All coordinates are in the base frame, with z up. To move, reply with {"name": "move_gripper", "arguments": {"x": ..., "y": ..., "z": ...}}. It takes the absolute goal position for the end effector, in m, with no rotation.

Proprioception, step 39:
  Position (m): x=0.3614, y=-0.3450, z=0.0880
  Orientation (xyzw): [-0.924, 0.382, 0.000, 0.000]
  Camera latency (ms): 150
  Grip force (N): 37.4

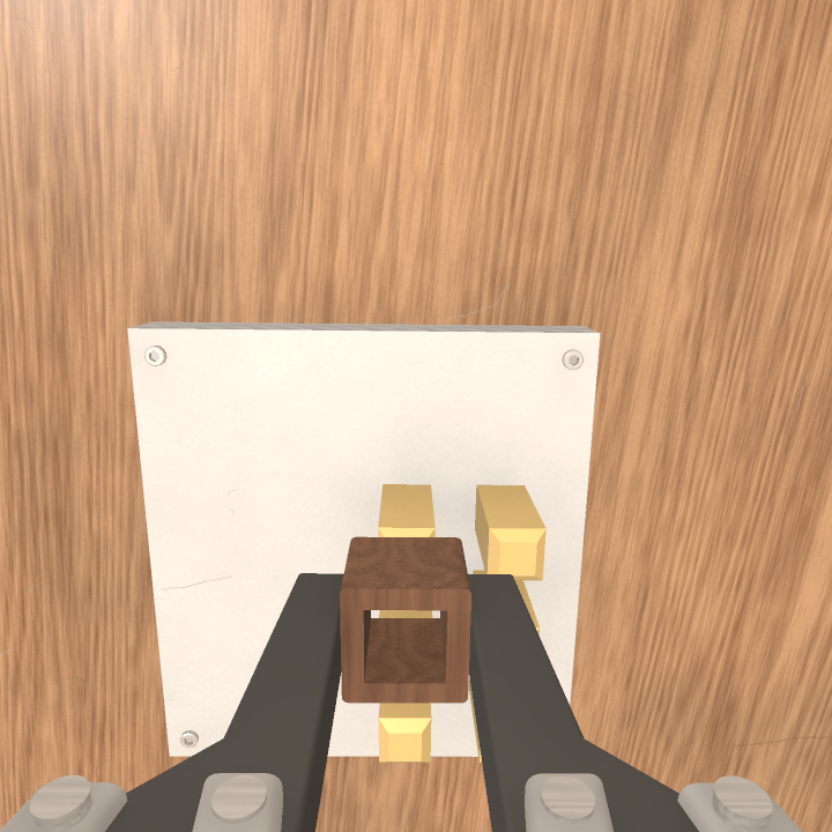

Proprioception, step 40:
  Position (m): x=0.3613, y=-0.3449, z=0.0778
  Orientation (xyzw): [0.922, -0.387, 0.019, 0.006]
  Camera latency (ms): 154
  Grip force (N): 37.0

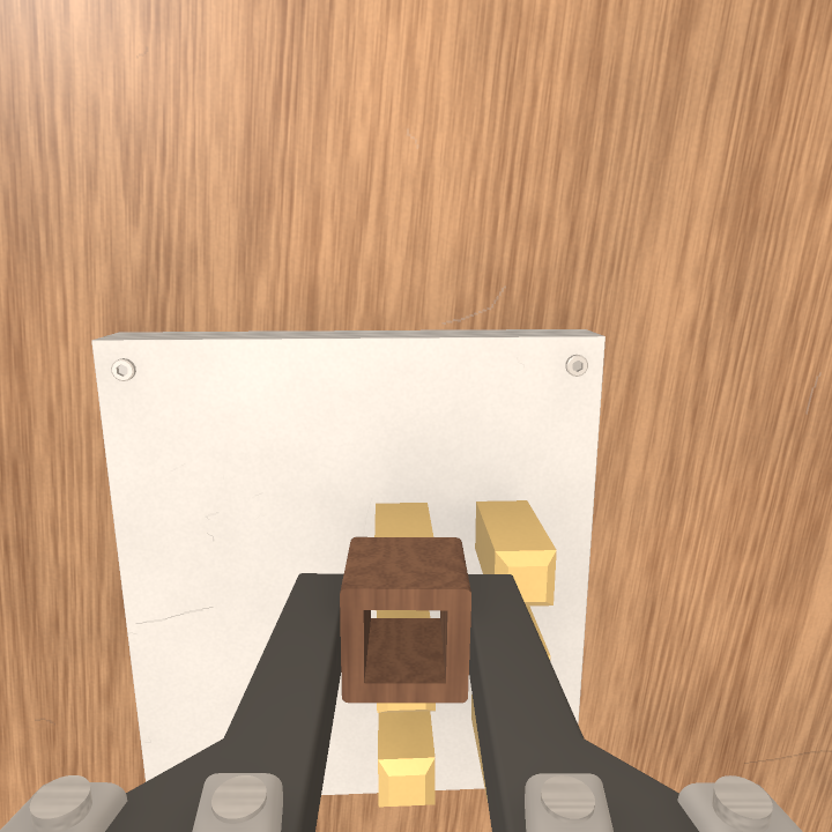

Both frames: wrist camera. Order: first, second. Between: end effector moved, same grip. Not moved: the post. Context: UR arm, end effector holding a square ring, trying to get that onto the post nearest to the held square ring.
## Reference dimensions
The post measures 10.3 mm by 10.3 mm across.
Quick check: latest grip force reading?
37.0 N
